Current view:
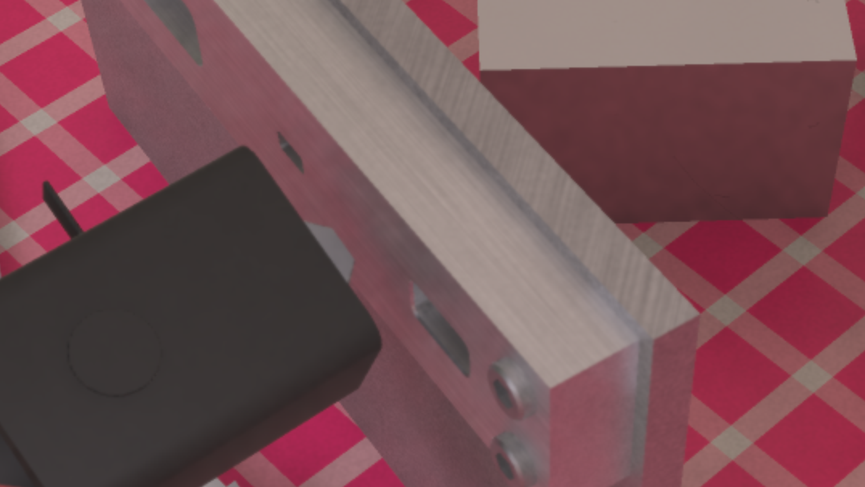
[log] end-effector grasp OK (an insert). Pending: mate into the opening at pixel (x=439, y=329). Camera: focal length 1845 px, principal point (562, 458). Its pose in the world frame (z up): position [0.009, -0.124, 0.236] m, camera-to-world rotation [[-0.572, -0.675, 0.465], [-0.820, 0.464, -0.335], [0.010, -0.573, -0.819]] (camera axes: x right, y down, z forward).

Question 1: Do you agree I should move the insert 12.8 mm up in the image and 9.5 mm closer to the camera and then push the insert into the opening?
No. That move goes the wrong way. Swing the insert's back end 4.0 degrees up in the image and 2.8 degrees farther from the camera, pivoting on its leading end. Roll it 24.3 degrees counterclockwise, as seen from its back end. Move the insert 12.8 mm down in the image and 9.5 mm closer to the camera. Then slide it straight in.
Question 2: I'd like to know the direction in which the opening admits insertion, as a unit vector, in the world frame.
[0.00, -1.00, 0.00]
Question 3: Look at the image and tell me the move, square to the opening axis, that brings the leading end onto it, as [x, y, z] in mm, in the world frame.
[-16.0, 0.0, -0.1]
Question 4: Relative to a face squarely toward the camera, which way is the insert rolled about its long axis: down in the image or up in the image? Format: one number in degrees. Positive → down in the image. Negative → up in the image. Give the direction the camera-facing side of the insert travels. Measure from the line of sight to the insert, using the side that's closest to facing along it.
-13.3
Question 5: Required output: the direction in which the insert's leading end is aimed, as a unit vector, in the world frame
[0.09, -1.00, 0.00]
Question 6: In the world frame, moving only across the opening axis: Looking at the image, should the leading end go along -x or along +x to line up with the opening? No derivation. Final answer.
-x
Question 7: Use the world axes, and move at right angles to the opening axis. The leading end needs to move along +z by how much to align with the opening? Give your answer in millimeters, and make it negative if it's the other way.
-0.1
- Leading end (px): (341, 247)
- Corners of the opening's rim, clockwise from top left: (409, 278), (467, 346), (469, 379), (412, 312)
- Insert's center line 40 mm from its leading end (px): (28, 432)
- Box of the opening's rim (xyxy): [409, 278, 469, 379]
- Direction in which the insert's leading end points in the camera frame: [0.77, -0.52, 0.37]
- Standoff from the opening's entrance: 2.7 mm
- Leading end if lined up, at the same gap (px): (418, 340)
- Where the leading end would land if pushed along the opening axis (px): (362, 237)
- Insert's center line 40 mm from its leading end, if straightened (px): (12, 410)
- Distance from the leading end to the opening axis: 16.0 mm
